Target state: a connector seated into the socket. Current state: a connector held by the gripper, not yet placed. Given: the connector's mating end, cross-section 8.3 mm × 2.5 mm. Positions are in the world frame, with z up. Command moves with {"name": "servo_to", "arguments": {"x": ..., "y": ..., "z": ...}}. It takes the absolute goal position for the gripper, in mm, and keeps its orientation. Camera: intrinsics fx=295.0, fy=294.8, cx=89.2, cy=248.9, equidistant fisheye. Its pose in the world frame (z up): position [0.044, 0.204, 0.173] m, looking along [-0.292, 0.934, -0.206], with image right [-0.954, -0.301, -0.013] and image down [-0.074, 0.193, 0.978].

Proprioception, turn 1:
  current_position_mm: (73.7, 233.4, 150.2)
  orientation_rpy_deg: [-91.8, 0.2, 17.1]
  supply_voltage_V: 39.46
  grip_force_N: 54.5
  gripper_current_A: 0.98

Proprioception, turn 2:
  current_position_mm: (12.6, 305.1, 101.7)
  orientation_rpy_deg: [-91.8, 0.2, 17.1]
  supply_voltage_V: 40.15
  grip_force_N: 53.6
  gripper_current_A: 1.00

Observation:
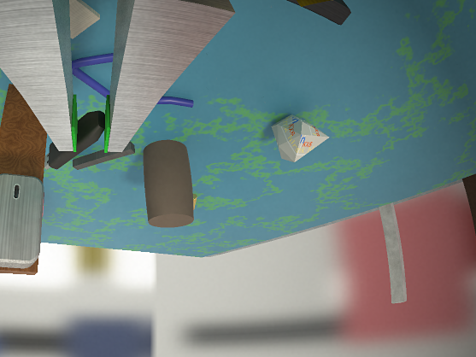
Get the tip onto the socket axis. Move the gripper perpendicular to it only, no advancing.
{"name": "servo_to", "arguments": {"x": 25.1, "y": 305.1, "z": 106.5}}
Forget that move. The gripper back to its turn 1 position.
{"name": "servo_to", "arguments": {"x": 73.7, "y": 233.4, "z": 150.2}}
